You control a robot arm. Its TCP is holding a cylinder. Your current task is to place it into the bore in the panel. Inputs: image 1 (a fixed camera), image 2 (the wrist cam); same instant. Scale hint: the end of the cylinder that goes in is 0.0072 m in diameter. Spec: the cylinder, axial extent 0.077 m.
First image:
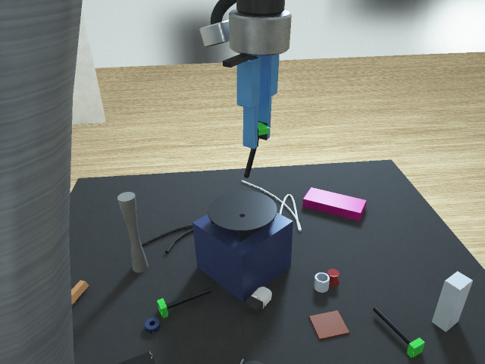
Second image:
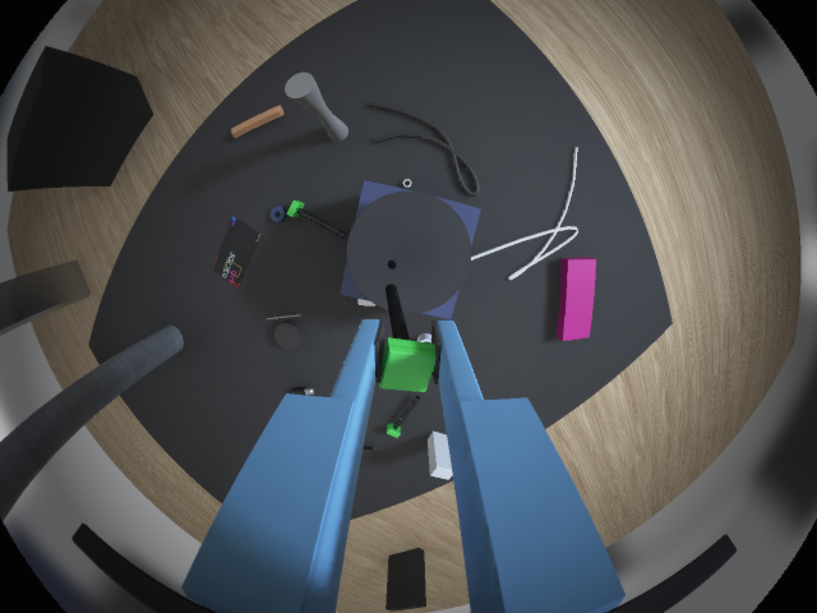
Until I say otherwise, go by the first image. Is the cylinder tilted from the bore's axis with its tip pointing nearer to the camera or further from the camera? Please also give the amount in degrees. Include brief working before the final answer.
If it were straight, the cylinder would be seen about 60° from end-on
It's seen about 61° from end-on
Its rear end leans 61 - 60 = 1° further from the camera, so its tip points nearer to the camera
=> 1 degree nearer
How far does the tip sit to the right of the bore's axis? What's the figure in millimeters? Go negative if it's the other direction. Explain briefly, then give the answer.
Tip at (246, 176), bore at (242, 215)
Gap along the axis ≈ 65.0 mm
Pushed straight in, it lands at (247, 215)
Its miss has a component of 4.8 px to the right
Scale that way ≈ 0.69 px/mm
Offset = 4.8 / 0.69 = 7.0 mm
=> 7.0
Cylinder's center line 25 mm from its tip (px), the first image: (250, 160)
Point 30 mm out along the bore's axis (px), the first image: (241, 198)
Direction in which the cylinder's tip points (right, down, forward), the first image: [-0.23, 0.85, 0.48]
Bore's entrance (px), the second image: (391, 264)
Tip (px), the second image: (391, 289)
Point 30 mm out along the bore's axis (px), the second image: (388, 270)
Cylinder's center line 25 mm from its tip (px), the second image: (395, 308)
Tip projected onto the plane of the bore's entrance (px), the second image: (396, 271)
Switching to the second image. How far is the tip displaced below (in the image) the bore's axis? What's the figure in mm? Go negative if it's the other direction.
5.8
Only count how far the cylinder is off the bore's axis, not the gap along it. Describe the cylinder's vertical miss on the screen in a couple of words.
Too far down
